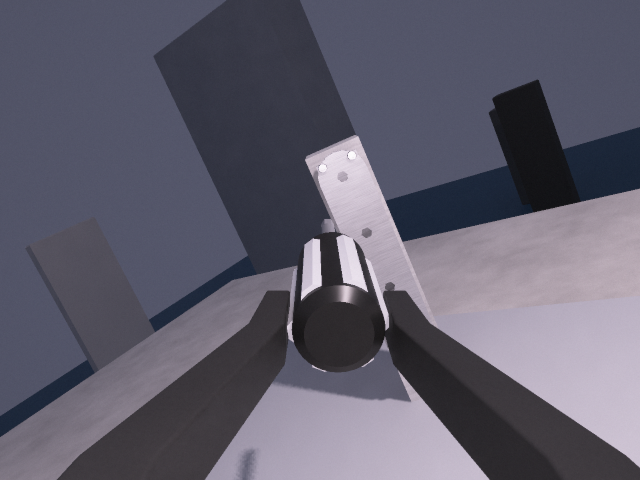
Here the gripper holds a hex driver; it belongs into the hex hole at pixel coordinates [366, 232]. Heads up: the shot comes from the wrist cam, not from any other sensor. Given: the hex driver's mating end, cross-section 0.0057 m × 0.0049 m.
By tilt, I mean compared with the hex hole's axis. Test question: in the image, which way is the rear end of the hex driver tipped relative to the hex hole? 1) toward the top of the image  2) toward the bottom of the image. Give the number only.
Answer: 2

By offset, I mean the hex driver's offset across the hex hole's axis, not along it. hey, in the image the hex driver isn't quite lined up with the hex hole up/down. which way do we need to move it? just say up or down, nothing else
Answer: down

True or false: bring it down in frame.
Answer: True

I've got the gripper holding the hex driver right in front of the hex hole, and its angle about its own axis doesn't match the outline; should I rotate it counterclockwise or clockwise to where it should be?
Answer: Rotate it 23.7° counterclockwise.

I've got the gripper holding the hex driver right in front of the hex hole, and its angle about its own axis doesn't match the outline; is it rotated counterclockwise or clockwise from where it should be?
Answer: It's rotated 23.7° clockwise from where it should be.

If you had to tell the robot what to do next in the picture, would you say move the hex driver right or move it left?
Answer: I'd say move it right.
